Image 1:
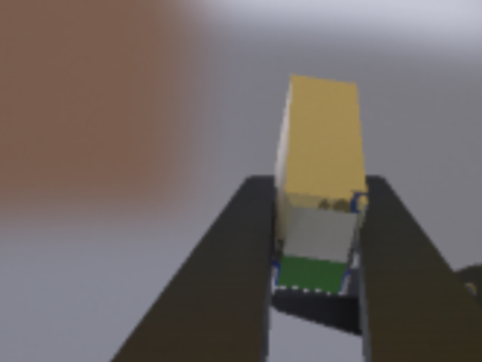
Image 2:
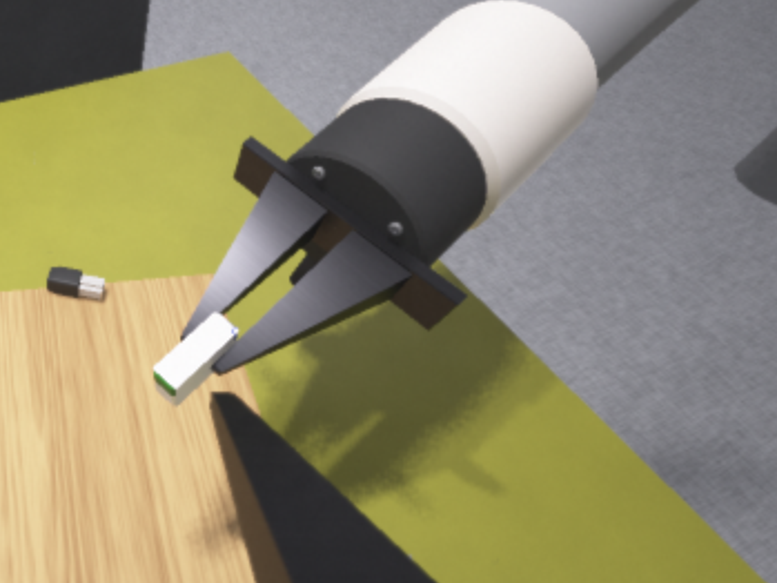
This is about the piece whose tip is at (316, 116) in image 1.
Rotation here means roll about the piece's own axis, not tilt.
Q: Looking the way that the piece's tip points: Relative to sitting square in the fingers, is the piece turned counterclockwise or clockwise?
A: Clockwise
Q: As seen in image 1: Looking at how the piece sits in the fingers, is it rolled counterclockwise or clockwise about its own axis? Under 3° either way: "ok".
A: Clockwise
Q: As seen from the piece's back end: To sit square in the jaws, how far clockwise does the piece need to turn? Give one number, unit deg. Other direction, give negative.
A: -10
